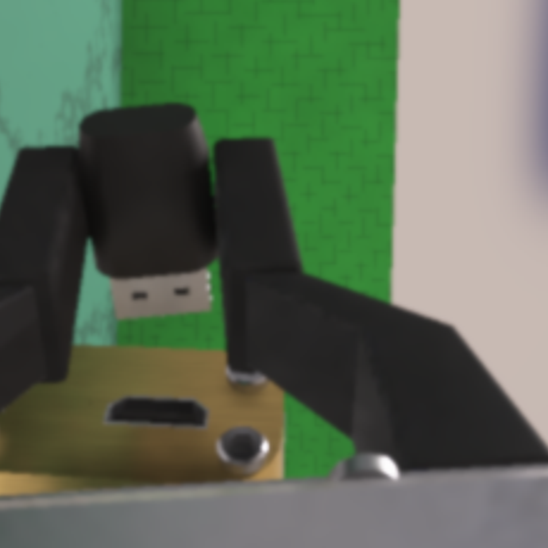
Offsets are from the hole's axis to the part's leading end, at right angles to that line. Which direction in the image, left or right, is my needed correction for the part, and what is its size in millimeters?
Left, 2 mm

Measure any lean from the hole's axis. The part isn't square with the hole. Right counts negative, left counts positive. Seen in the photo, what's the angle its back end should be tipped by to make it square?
-3°

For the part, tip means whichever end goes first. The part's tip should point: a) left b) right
a

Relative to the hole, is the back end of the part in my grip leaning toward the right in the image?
No

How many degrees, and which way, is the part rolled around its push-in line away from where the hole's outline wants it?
8° counterclockwise.

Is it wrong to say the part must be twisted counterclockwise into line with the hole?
Yes

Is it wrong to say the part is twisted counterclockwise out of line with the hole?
No

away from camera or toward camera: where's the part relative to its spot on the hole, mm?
away from camera, 9 mm

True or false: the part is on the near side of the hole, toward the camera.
False

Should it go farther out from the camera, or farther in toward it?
Farther in toward the camera, 9 mm.
